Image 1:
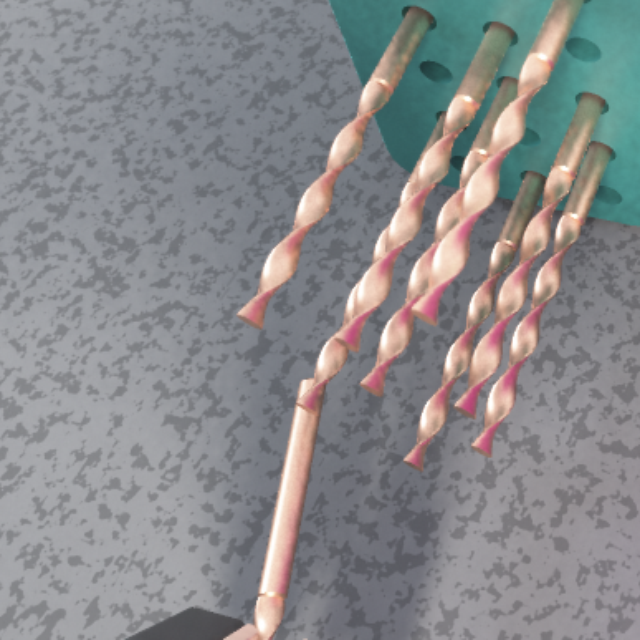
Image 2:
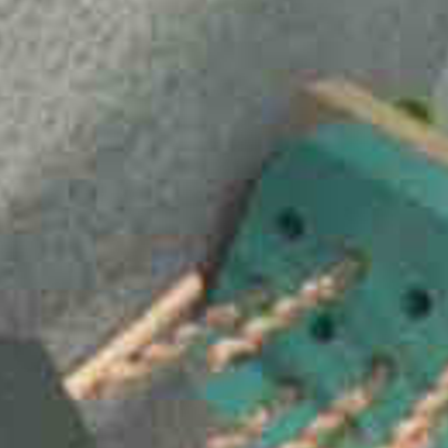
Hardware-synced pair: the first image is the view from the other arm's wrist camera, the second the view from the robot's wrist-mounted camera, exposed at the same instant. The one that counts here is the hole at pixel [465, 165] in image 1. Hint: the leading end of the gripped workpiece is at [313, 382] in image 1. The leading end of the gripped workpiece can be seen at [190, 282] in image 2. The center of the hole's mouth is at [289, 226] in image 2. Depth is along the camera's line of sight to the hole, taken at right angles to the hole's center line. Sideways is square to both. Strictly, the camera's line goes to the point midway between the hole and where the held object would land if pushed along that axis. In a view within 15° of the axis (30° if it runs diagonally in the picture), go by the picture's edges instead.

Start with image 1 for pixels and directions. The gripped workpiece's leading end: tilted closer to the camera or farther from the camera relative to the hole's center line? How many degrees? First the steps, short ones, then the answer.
If it were straight, the gripped workpiece would be seen about 72° from end-on
It's seen about 65° from end-on
Its tail end leans 72 - 65 = 7° closer to the camera, so its leading end points farther from the camera
Answer: 7° farther
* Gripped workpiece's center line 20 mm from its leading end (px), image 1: [285, 530]
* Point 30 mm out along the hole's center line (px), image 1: [385, 332]
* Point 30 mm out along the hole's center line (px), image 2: [196, 278]
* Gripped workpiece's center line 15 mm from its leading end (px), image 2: [115, 346]
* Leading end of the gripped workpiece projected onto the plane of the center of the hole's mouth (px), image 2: [320, 209]
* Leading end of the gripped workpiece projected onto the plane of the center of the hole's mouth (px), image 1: [432, 146]
